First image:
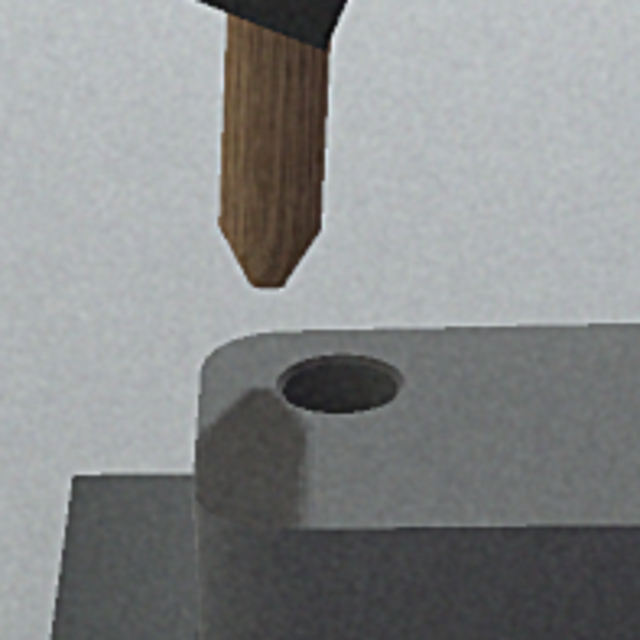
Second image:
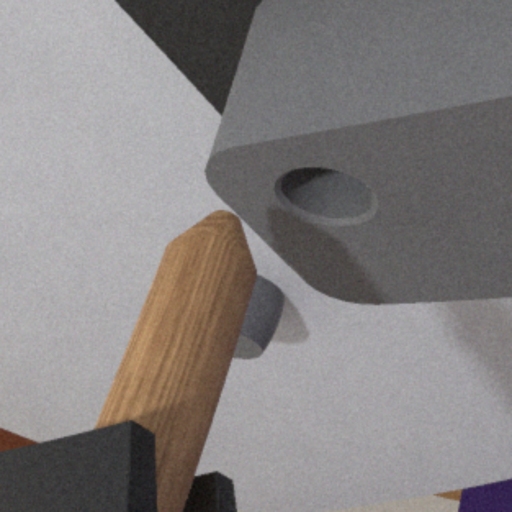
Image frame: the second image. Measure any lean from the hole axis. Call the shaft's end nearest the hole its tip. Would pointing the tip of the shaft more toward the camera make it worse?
No
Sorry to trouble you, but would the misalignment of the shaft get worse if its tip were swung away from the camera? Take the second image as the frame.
Yes
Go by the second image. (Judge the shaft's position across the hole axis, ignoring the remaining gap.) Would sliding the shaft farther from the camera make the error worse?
No
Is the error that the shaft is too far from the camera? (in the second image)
No
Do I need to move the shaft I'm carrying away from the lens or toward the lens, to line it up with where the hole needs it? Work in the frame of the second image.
I need to move it away from the lens.
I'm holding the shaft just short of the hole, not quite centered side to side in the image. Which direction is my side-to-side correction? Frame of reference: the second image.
Rightward.
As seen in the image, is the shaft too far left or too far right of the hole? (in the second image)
Too far left
